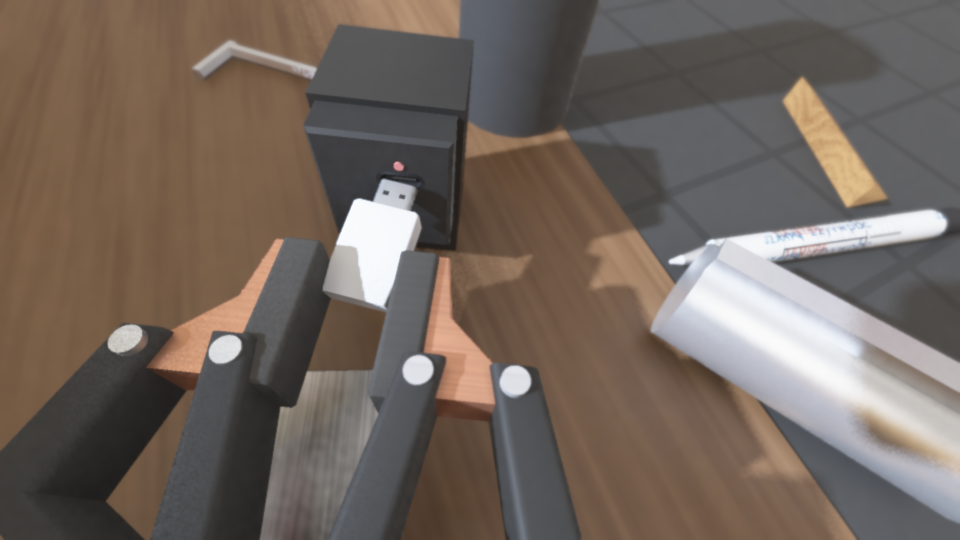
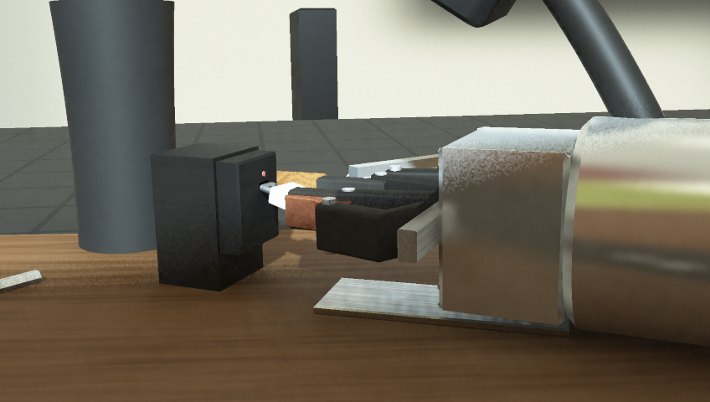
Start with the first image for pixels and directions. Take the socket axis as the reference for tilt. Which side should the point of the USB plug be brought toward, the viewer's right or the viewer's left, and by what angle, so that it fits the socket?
The viewer's left, 7°
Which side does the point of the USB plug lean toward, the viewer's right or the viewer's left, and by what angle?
The viewer's right, 7°
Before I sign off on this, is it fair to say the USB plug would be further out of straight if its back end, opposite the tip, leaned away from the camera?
Yes
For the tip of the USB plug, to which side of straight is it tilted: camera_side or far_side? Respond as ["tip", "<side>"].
["tip", "camera_side"]
